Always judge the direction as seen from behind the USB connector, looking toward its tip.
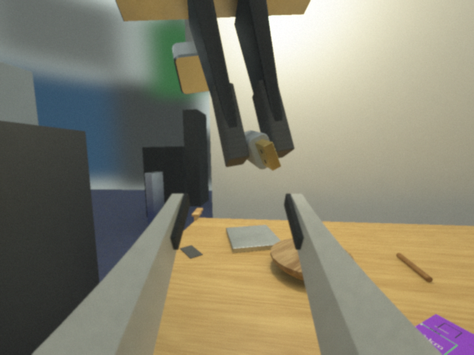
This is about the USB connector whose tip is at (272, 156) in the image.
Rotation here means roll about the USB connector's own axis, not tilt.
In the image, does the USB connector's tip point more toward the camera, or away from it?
Toward

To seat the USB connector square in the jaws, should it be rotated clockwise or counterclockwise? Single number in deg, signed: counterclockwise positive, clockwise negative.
17
